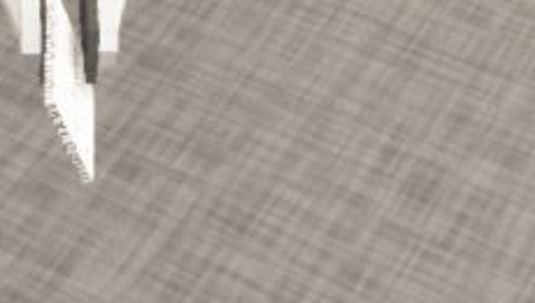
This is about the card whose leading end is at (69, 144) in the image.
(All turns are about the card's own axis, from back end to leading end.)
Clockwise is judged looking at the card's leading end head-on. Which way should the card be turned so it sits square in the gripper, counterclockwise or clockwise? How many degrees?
21.0 deg clockwise
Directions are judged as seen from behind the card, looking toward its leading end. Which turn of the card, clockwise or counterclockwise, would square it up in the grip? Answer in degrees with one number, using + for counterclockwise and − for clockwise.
21.0
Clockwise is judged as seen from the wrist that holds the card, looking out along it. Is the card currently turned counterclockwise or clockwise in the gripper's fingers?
Clockwise
